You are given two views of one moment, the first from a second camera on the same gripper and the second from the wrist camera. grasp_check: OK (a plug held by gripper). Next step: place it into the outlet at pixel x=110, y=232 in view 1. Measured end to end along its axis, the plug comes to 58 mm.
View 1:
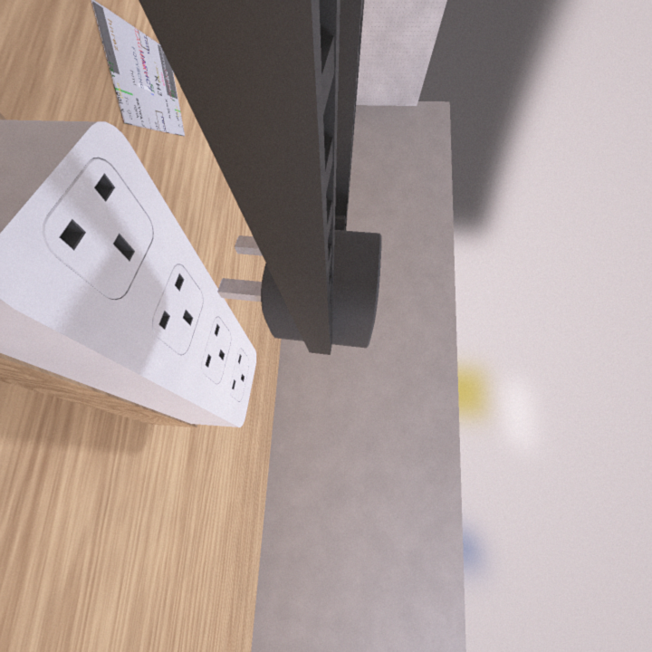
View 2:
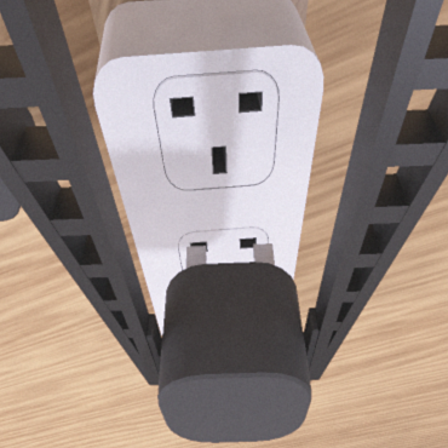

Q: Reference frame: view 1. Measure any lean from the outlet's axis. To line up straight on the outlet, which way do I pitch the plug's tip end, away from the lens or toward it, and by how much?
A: Toward the lens, 3°
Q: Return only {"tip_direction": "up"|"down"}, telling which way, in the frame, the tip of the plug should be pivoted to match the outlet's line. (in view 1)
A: {"tip_direction": "down"}
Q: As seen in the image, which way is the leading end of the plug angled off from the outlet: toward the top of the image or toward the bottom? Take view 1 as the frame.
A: top
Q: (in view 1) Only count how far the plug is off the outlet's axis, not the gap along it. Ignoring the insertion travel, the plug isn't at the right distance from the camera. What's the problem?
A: It's too far from the camera.
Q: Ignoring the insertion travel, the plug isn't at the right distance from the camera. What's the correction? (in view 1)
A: Bring it closer to the camera.
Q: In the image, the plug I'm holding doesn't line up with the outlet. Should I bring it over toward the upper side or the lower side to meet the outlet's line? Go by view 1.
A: upper
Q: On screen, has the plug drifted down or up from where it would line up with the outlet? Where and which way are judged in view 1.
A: Down
